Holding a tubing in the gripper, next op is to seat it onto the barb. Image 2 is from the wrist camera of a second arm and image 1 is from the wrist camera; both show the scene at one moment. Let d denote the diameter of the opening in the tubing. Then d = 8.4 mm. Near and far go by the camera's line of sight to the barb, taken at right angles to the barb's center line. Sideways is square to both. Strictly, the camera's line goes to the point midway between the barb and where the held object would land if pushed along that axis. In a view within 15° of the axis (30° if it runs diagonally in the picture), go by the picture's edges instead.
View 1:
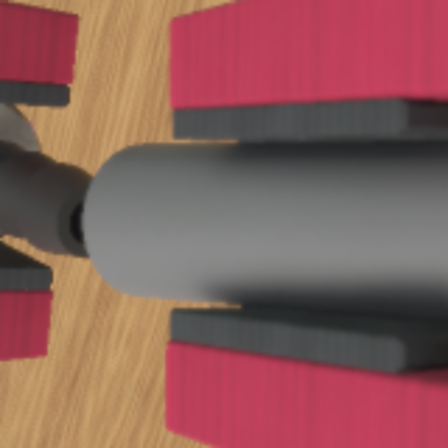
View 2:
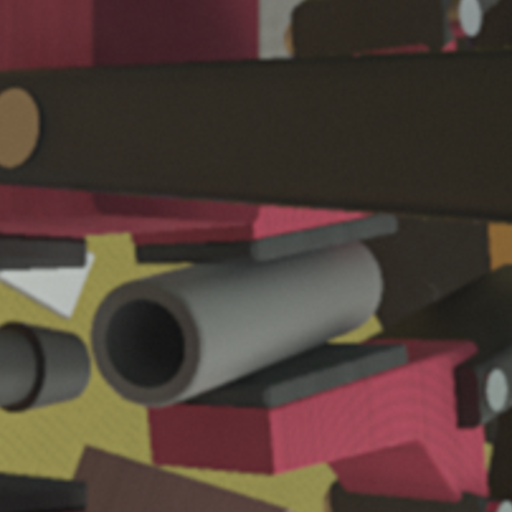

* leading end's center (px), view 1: (142, 220)
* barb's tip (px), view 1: (91, 222)
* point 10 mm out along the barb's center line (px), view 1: (145, 244)
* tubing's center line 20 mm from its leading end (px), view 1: (323, 226)
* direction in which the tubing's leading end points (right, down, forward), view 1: [-0.72, -0.01, 0.69]
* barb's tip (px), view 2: (65, 366)
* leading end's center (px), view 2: (144, 343)
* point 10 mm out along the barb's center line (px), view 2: (141, 364)
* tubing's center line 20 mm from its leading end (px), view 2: (239, 312)
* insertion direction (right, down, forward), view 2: [-0.78, -0.01, -0.63]
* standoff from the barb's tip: 9.9 mm
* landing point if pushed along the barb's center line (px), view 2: (69, 344)
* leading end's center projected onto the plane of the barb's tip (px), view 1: (88, 198)

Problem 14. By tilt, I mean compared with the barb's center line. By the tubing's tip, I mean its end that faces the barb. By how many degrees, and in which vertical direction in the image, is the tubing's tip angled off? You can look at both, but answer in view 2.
9.2° down

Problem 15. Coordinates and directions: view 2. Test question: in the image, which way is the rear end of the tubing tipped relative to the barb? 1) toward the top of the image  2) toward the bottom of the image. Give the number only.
1

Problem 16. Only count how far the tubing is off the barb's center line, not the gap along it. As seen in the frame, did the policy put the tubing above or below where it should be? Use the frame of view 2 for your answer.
Above

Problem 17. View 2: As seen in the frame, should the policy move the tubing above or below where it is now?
Below

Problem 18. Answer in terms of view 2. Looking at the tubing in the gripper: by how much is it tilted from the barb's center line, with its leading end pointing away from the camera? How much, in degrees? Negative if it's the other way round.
-12.2

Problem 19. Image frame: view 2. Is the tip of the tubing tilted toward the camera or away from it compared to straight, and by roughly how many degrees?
Toward the camera, 12.2°

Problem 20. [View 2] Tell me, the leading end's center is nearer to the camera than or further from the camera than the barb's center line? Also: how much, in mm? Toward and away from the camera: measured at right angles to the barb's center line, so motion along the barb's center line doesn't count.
nearer, 0.5 mm
